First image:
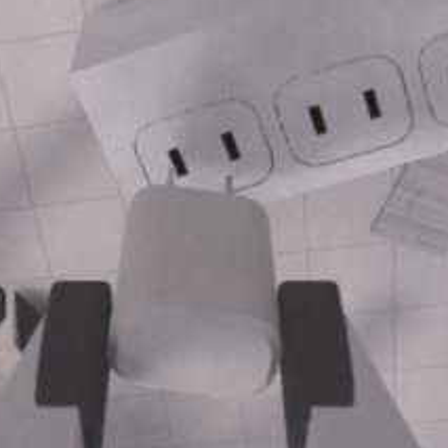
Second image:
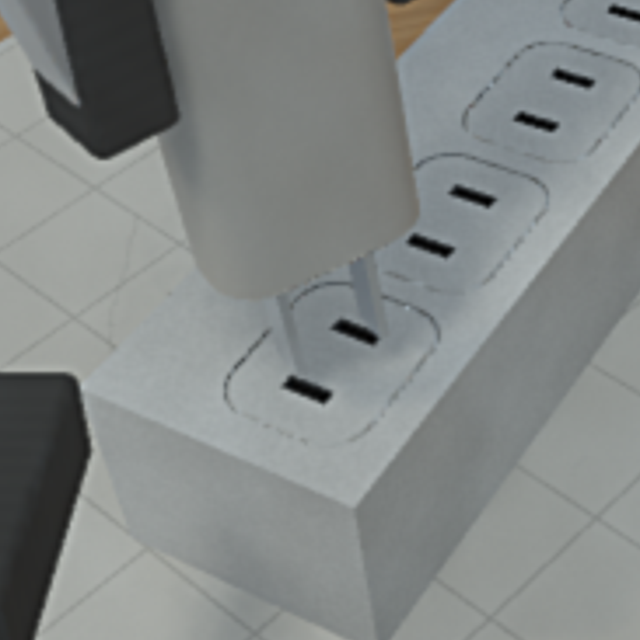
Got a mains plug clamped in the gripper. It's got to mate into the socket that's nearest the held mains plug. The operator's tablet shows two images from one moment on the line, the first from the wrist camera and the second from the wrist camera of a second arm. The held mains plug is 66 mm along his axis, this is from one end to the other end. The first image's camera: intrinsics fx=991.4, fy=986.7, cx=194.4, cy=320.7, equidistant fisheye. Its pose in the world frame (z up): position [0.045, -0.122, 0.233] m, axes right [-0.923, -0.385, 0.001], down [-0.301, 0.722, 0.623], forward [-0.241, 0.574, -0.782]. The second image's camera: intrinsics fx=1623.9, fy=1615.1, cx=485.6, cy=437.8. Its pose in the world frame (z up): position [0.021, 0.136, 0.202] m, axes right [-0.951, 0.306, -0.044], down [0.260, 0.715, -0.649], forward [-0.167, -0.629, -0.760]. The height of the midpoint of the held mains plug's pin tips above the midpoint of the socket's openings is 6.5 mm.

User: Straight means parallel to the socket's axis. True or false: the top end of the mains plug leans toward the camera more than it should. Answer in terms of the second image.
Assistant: False
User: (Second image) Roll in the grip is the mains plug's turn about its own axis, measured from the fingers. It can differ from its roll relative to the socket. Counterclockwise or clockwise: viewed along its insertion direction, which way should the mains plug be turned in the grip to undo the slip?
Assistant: It should be turned counterclockwise in the grip.
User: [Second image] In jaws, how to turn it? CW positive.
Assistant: -9.4°
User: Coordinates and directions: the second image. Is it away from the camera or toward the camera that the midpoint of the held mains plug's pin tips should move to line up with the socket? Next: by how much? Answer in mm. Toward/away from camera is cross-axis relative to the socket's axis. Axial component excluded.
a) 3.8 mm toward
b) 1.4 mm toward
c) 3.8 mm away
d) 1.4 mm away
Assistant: c
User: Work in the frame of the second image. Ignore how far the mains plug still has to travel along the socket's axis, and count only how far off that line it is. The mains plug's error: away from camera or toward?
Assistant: Toward the camera.
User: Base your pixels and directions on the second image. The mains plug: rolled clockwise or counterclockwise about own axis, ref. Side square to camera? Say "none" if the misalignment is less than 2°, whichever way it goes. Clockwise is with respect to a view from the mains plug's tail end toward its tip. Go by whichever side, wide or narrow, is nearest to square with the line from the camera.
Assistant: Counterclockwise
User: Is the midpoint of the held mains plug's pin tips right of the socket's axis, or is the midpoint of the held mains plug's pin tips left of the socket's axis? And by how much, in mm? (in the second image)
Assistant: Right, 0.6 mm
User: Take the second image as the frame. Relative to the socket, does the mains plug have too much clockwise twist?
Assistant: Yes.
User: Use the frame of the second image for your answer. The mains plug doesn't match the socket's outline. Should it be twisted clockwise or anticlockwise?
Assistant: anticlockwise
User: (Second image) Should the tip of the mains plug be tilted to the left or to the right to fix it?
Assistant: The tip should be tilted to the left.
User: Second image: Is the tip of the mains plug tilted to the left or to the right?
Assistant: The tip is tilted to the right.
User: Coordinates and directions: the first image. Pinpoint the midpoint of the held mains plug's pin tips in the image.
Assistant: [198, 182]
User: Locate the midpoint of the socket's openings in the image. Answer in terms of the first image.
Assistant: [204, 154]
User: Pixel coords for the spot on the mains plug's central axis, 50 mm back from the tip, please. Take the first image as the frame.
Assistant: [195, 306]
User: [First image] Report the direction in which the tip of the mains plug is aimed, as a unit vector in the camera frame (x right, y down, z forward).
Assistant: [0.01, -0.57, 0.82]
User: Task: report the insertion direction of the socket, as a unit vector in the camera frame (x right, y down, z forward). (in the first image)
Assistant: [0.00, -0.62, 0.78]
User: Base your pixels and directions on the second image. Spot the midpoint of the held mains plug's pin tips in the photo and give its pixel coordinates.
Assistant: [334, 346]
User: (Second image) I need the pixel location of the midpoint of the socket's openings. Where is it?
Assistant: [332, 360]
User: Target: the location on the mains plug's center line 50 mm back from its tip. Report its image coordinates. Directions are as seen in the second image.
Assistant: [261, 34]
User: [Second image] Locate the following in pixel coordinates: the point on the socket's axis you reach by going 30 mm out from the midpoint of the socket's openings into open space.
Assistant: [305, 199]
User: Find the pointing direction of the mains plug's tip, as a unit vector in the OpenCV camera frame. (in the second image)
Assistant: [0.10, 0.68, 0.73]
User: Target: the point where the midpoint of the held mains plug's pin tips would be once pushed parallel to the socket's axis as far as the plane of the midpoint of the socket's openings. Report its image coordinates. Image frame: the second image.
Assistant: [339, 378]
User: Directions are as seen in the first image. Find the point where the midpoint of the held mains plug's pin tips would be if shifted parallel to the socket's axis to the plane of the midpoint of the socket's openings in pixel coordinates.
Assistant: [198, 168]
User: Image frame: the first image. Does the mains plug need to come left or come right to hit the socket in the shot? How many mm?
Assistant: Right, 1.5 mm
